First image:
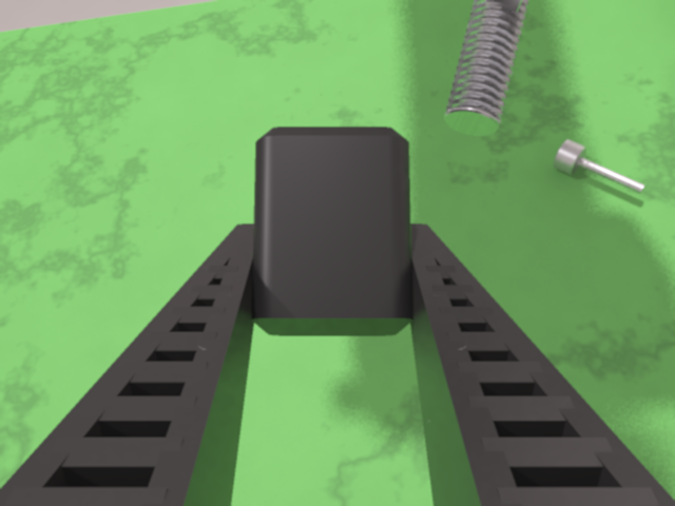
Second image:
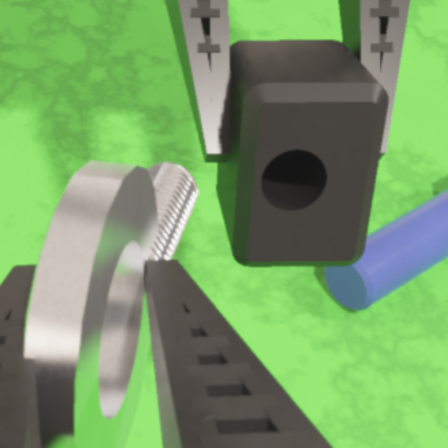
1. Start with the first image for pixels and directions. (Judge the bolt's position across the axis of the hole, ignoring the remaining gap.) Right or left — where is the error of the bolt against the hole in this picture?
Right
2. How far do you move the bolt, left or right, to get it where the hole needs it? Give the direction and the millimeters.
22 mm left
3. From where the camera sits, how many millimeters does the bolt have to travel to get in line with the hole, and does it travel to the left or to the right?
22 mm, to the left
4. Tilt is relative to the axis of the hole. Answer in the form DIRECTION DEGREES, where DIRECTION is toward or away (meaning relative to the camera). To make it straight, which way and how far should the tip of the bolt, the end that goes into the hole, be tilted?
away 4
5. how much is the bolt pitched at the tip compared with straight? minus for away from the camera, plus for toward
+4°
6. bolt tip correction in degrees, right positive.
15
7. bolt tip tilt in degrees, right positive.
-15
